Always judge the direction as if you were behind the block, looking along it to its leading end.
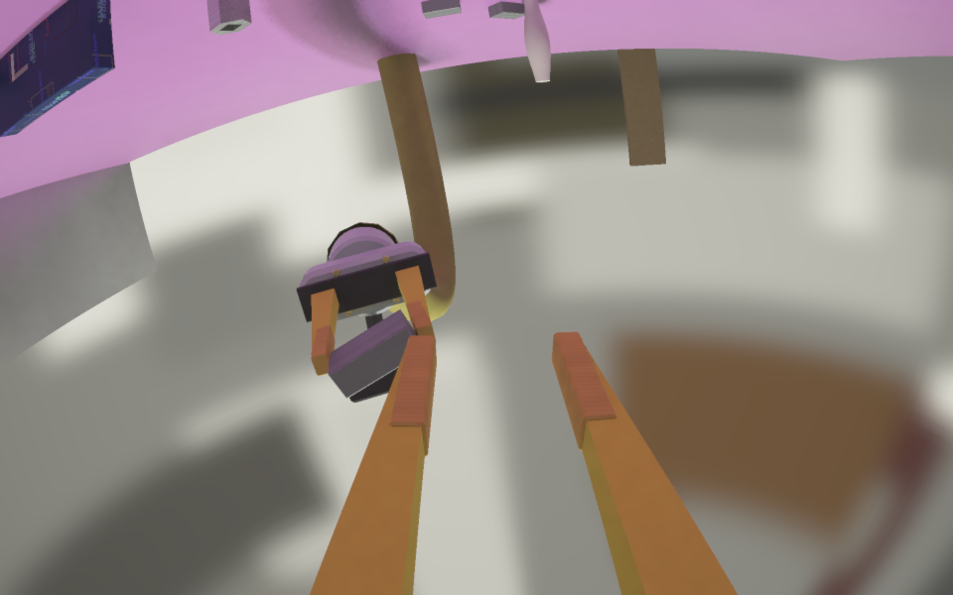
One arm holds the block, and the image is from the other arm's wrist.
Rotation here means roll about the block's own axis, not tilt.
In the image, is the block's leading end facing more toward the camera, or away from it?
Toward
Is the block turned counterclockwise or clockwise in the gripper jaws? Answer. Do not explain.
Clockwise
